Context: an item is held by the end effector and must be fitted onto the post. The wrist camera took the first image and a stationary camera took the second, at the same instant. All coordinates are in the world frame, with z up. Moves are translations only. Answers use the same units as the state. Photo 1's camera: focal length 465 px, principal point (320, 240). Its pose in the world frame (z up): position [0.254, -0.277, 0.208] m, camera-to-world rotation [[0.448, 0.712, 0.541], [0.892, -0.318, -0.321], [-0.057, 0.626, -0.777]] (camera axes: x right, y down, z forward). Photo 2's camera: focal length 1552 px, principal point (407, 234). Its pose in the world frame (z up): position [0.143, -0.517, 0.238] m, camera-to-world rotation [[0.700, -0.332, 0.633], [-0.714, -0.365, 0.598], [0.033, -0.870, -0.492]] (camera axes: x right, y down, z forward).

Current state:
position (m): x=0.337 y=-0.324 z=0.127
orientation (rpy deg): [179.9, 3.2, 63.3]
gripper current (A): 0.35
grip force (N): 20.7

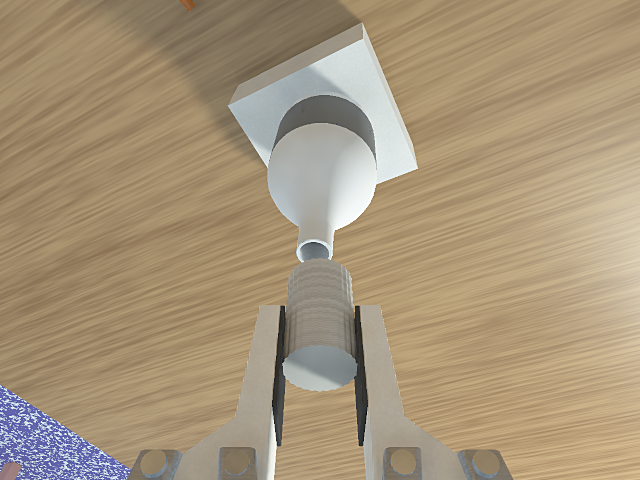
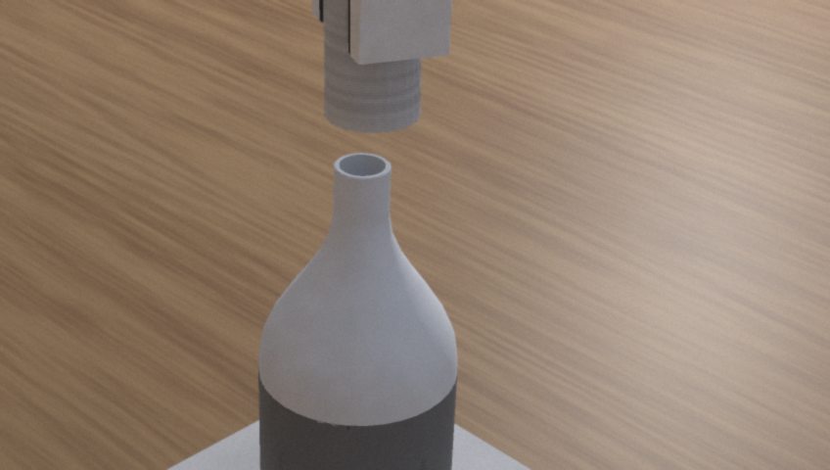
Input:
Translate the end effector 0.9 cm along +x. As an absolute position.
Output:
x=0.346 y=-0.324 z=0.127
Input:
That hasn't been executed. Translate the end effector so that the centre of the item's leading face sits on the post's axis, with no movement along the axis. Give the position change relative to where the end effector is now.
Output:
x=-0.003 y=-0.001 z=0.000
